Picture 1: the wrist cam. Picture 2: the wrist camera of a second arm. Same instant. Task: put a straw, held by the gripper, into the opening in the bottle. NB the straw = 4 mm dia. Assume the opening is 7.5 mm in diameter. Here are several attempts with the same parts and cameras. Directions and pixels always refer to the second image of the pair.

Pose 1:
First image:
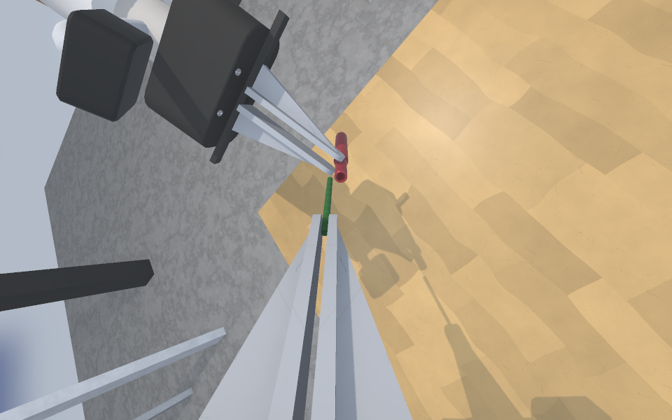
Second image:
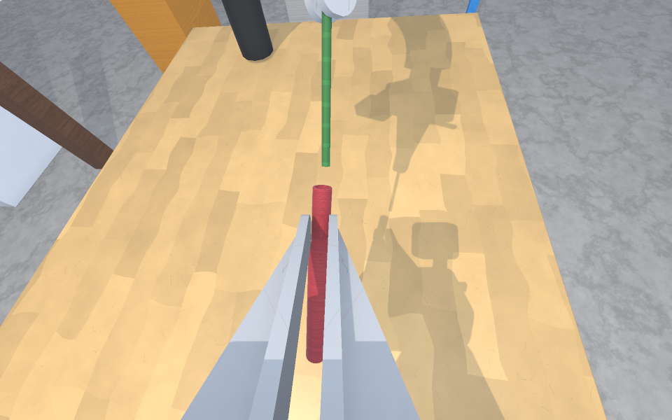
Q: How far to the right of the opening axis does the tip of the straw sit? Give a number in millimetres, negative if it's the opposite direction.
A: 1.3
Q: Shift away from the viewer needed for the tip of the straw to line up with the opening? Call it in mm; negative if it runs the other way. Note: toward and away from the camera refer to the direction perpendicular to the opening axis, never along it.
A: 8.7
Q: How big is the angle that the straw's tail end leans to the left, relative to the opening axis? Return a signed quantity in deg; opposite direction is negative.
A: 2.0
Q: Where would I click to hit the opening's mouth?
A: (322, 186)

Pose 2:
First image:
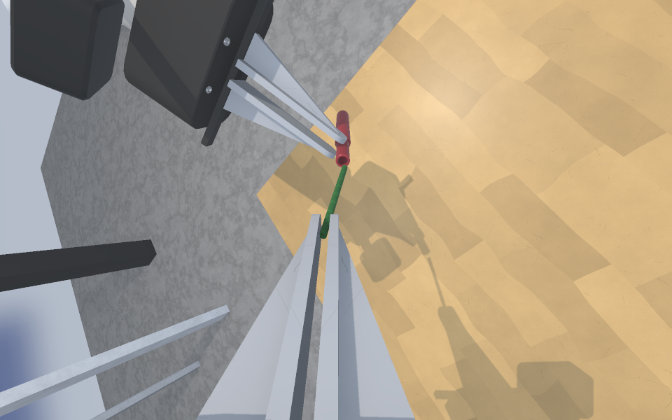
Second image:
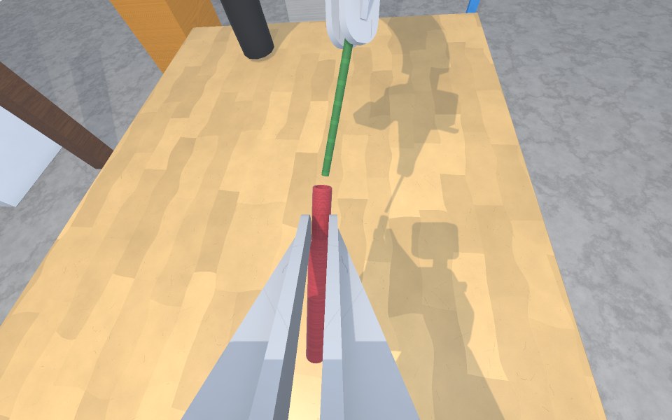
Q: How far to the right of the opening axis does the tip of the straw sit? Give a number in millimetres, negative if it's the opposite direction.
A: 1.2
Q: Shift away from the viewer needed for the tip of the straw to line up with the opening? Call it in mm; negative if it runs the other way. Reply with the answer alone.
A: -2.4
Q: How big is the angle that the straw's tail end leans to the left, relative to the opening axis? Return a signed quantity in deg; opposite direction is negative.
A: -7.4
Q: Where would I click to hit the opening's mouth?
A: (322, 186)

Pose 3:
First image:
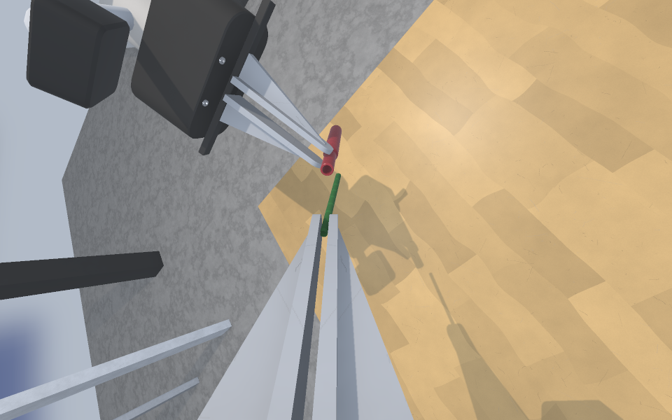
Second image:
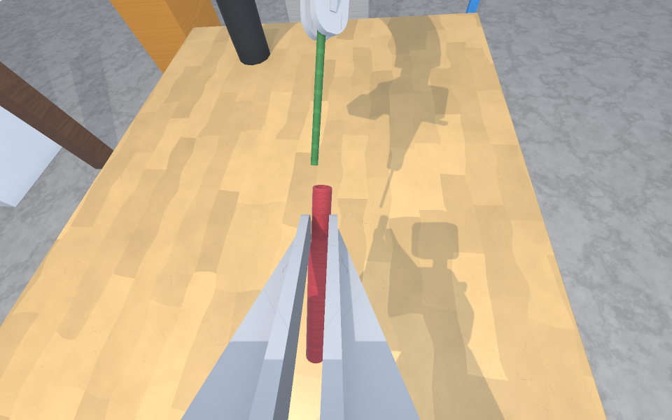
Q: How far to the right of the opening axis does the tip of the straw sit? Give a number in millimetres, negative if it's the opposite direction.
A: -4.7
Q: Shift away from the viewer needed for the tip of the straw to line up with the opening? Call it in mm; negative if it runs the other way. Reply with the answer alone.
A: -8.0
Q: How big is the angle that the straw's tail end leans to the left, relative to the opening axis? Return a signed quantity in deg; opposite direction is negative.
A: -1.6
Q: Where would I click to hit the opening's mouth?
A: (322, 186)
